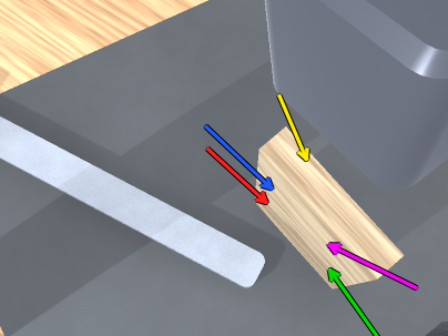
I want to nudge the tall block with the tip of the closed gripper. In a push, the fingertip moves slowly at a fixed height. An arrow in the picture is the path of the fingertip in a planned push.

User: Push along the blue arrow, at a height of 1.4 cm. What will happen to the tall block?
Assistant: It slides along with almost no turn.
